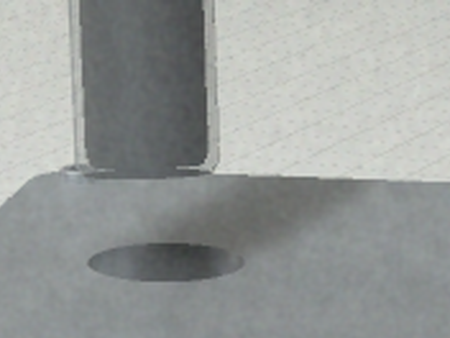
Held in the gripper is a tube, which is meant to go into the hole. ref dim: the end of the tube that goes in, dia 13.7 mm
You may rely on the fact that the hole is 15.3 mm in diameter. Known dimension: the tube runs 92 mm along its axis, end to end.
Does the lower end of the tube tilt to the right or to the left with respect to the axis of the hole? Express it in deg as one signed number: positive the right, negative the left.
1
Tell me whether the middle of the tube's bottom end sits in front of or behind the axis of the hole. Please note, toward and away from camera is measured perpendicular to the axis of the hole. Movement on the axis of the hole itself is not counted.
in front
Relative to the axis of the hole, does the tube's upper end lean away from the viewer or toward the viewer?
away
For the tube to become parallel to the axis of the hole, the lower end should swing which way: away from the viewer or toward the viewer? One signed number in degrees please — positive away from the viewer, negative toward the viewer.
8
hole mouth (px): (166, 262)
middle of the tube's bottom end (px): (147, 174)
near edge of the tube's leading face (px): (147, 179)
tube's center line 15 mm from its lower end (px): (141, 12)
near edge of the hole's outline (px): (167, 282)
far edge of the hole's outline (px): (166, 243)
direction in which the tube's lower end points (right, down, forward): [0.02, 0.98, 0.22]
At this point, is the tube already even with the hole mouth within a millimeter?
no
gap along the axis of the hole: 0.0095 m
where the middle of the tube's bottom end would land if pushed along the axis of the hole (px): (149, 272)
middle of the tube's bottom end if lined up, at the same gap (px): (165, 165)
